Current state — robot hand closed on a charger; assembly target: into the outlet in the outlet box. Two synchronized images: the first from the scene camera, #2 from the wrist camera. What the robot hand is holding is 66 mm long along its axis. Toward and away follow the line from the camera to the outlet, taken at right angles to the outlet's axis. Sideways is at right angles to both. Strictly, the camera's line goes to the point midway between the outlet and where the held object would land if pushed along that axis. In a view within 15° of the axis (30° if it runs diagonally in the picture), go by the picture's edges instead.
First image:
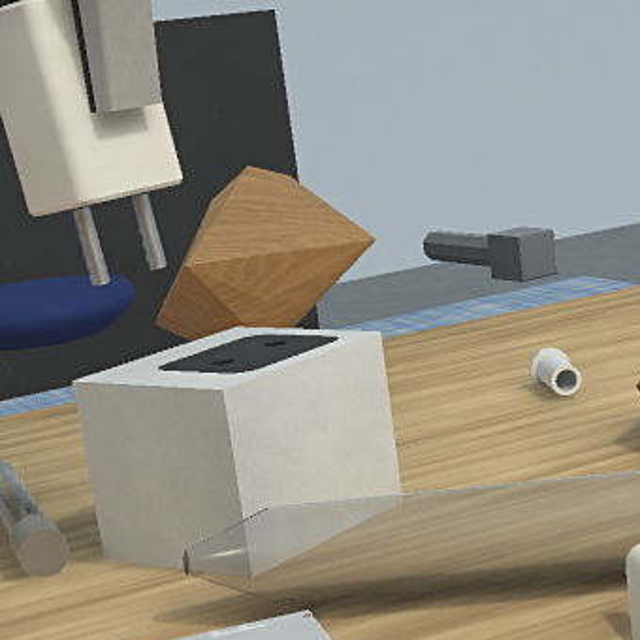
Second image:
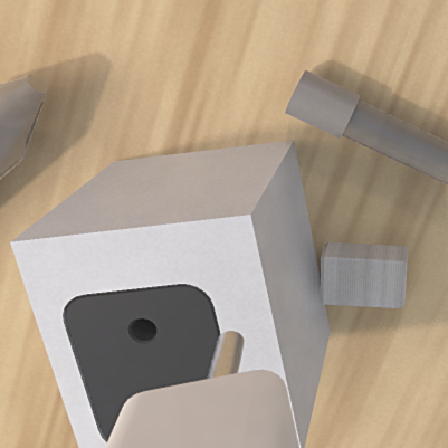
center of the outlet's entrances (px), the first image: (249, 352)
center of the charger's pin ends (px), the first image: (130, 276)
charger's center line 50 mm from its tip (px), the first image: (72, 69)
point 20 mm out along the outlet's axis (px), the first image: (236, 270)
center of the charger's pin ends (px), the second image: (242, 388)
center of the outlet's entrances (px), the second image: (154, 370)
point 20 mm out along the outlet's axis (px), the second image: (109, 446)
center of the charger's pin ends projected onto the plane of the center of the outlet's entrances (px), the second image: (269, 318)
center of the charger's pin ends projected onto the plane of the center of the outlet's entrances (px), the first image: (144, 358)
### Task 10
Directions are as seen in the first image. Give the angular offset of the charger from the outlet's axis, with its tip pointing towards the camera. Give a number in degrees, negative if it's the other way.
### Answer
5.5
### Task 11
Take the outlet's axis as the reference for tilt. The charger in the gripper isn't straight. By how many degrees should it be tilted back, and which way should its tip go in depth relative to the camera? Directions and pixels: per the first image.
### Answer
5.5°, tip away from the camera
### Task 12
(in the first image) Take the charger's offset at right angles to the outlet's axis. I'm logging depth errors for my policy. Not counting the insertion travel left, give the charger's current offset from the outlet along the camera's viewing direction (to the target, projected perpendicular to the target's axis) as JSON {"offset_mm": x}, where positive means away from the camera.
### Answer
{"offset_mm": 11.6}
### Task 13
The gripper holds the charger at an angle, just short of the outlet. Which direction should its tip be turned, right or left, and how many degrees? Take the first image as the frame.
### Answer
Left, 6.1 degrees
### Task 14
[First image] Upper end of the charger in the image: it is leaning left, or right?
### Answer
left
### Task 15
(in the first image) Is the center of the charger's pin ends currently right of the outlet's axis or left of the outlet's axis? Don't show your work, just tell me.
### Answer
left
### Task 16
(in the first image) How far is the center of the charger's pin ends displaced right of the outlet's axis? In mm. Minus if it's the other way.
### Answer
-24.8
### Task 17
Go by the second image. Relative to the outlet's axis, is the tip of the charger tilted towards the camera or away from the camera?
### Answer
away
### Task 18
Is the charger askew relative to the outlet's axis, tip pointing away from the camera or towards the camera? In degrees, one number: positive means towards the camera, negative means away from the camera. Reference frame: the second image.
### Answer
-5.0
